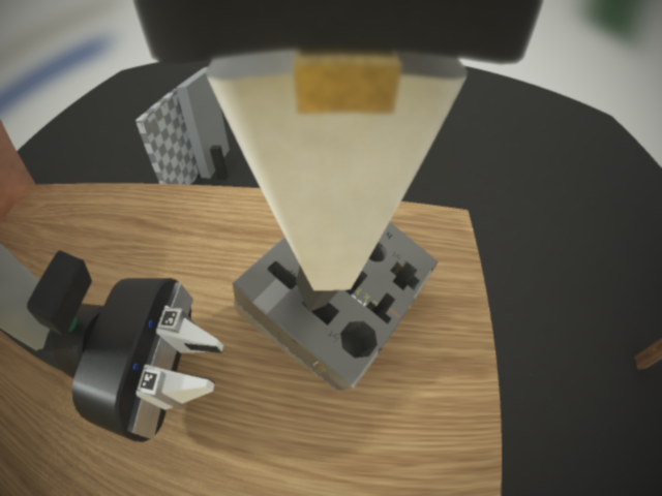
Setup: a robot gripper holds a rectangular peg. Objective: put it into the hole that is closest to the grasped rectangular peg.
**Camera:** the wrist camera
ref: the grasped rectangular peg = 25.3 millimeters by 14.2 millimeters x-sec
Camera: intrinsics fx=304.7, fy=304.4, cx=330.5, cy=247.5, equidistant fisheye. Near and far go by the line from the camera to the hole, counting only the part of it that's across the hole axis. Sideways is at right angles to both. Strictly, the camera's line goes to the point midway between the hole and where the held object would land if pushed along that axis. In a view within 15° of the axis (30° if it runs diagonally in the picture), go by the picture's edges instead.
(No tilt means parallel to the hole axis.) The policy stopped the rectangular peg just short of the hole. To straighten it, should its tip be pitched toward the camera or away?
Its tip should be pitched toward the camera.
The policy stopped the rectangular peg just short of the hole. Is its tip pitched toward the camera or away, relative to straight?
Its tip is pitched away from the camera.
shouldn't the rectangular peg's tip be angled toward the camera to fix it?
yes
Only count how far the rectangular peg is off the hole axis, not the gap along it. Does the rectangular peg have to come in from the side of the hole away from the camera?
Yes
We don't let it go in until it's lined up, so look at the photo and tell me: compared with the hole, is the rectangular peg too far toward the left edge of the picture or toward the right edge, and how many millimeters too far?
Toward the left edge, 12 mm
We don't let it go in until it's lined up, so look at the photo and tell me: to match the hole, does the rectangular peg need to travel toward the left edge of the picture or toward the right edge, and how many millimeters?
Toward the right edge, 12 mm
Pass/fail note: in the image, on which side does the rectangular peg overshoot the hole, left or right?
Left
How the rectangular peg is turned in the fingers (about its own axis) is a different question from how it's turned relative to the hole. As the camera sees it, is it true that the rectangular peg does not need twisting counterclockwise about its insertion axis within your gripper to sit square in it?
Yes
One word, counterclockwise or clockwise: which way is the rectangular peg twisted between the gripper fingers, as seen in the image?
counterclockwise
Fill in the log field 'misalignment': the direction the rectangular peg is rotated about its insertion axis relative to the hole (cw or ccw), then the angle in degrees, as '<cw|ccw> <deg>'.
cw 26
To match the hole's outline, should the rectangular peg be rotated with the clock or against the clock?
against
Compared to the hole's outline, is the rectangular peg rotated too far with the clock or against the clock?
with
